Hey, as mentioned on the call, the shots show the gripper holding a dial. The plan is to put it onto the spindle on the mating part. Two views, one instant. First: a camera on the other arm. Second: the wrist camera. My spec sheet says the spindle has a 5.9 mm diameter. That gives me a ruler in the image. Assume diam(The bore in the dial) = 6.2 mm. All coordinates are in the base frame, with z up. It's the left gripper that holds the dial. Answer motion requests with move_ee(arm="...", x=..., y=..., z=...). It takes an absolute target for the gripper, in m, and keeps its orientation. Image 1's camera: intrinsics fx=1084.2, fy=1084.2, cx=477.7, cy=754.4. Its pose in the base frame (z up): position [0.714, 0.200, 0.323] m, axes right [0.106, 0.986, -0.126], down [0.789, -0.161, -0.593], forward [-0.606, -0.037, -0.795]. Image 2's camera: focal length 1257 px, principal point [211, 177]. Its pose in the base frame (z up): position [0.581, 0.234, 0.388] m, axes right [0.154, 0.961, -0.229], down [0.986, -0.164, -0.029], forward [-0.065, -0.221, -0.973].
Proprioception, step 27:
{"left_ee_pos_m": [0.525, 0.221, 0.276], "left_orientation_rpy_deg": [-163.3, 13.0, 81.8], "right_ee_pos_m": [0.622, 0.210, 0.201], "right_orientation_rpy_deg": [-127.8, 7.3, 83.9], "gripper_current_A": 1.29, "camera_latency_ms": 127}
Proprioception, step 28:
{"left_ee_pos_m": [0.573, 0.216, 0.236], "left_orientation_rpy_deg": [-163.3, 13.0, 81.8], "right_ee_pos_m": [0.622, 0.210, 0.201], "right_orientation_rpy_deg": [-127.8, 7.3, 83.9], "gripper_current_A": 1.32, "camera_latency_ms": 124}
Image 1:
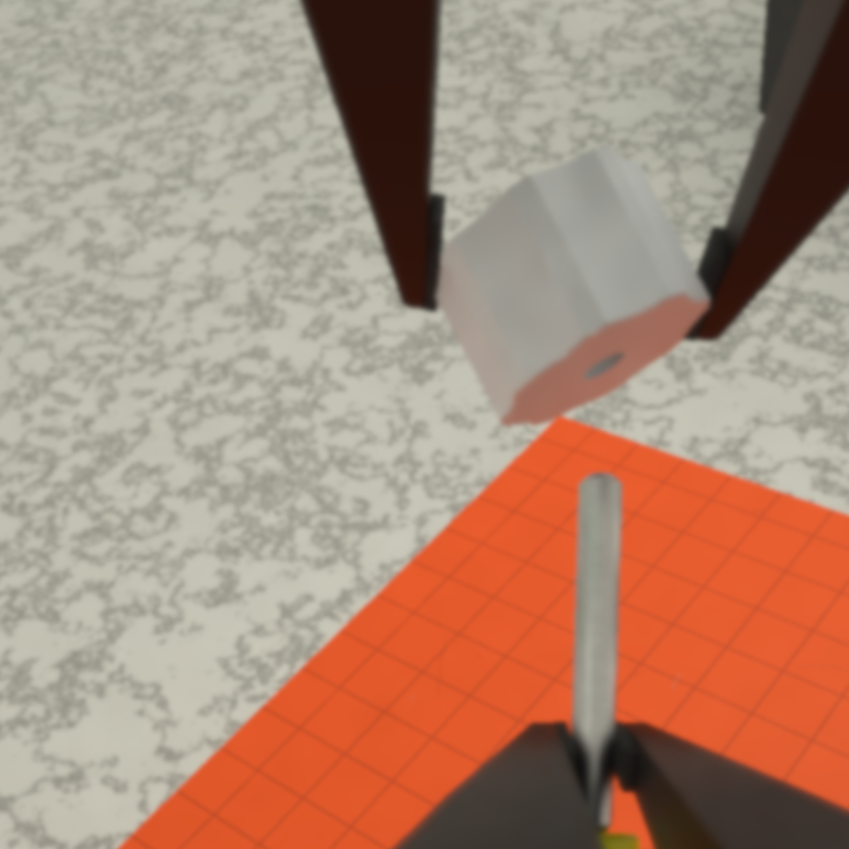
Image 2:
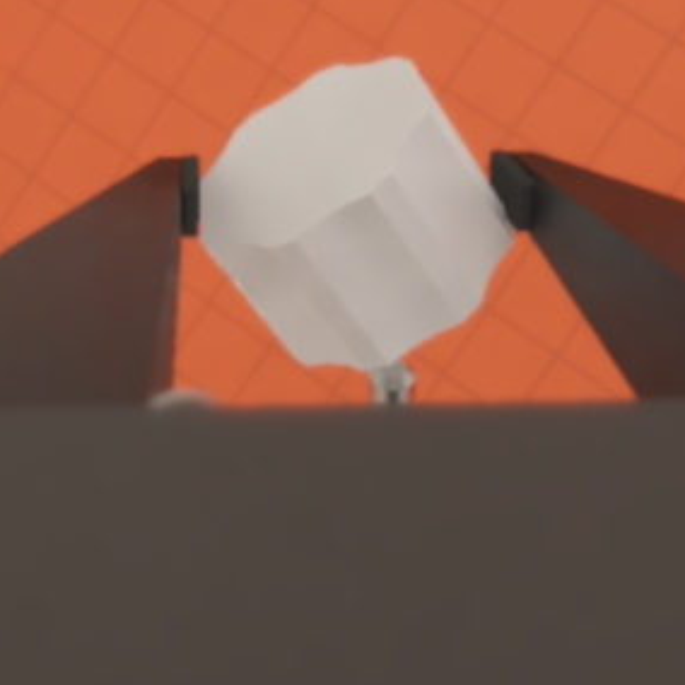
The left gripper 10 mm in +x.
move_ee(arm="left", x=0.583, y=0.216, z=0.236)
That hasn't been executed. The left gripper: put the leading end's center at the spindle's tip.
move_ee(arm="left", x=0.585, y=0.213, z=0.228)
